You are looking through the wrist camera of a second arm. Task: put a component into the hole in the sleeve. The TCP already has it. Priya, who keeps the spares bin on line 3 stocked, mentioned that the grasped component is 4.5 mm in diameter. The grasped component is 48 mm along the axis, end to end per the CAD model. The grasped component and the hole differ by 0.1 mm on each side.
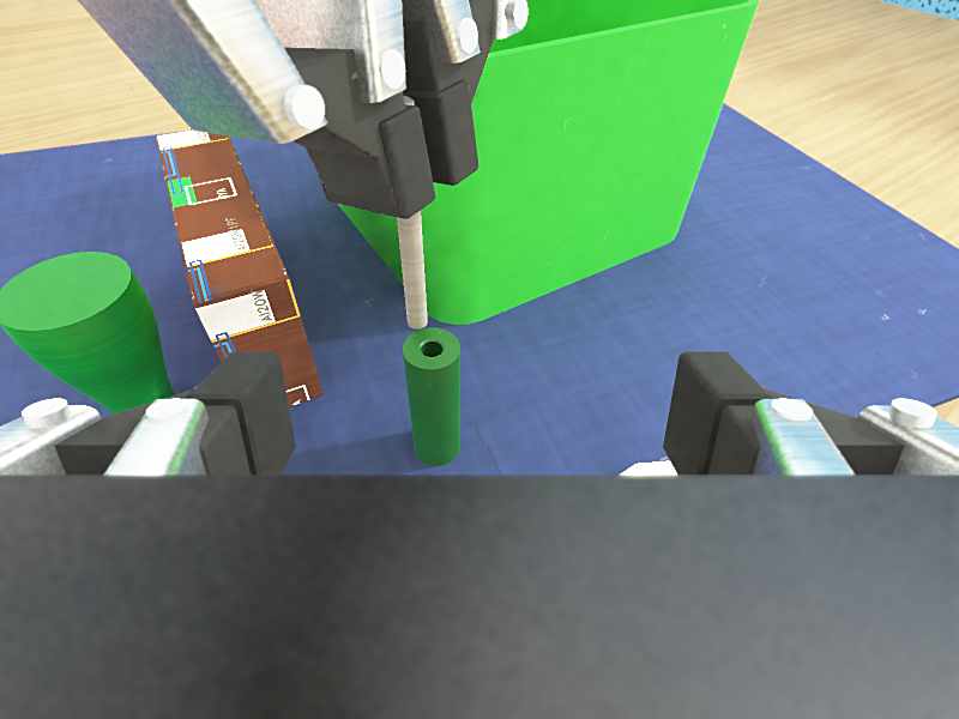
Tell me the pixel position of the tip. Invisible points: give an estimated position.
(417, 322)
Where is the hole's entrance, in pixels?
(431, 347)
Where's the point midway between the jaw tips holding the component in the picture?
(404, 184)
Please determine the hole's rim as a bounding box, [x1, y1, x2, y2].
[420, 340, 442, 355]
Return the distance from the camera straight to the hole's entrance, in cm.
11.6 cm
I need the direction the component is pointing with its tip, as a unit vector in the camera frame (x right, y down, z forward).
[-0.03, 0.67, 0.74]
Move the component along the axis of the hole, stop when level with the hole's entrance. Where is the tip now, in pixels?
(417, 325)
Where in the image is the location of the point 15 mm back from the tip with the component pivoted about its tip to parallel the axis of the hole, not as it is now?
(413, 269)
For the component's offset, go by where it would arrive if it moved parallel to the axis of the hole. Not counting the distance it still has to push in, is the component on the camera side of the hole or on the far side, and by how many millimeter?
On the far side, 7.3 mm.
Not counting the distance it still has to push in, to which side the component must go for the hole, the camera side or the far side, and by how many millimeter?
To the camera side, 7.3 mm.
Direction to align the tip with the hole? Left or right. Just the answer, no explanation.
Right
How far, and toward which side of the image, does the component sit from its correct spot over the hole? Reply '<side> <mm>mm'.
left 2.7mm
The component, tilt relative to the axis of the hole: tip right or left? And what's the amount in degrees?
0°
